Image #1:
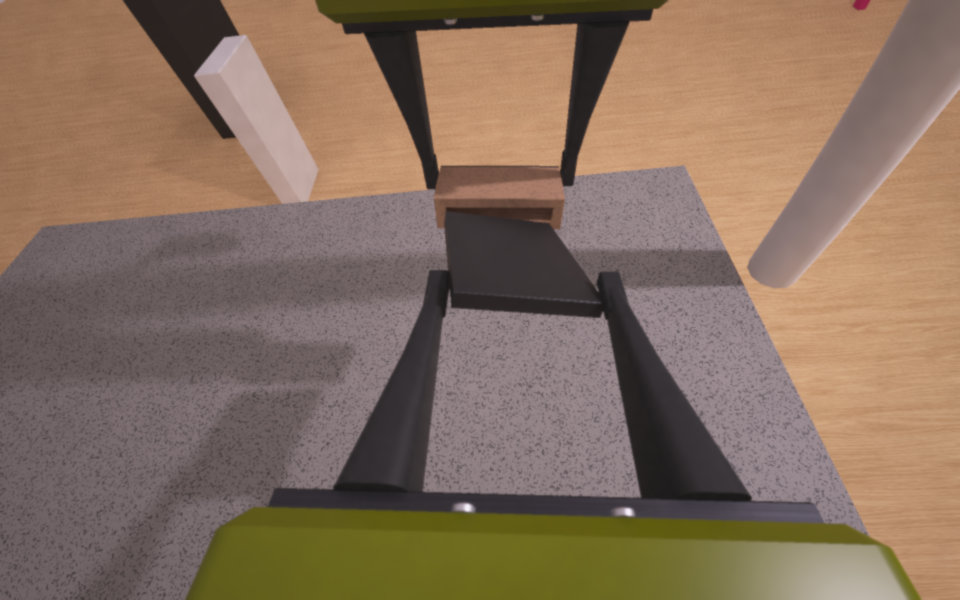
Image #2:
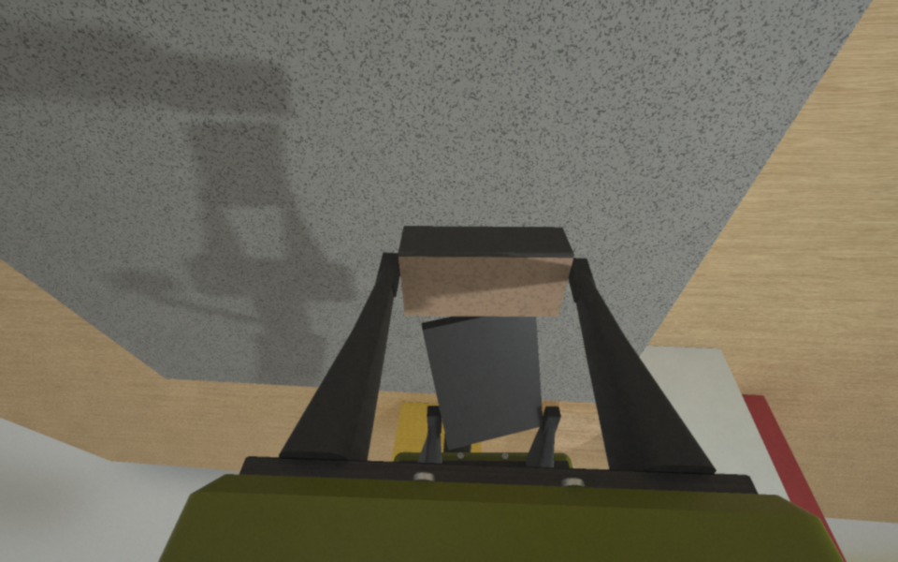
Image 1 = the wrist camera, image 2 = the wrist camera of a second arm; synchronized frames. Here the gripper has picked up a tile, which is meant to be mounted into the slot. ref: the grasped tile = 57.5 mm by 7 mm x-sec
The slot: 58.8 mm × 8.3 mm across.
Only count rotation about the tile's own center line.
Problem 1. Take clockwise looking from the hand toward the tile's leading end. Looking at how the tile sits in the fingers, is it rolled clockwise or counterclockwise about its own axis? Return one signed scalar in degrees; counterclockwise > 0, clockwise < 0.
-10
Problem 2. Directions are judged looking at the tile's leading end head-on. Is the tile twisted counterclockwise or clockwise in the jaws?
Counterclockwise
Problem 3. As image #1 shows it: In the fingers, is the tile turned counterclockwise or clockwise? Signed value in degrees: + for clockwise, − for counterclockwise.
10
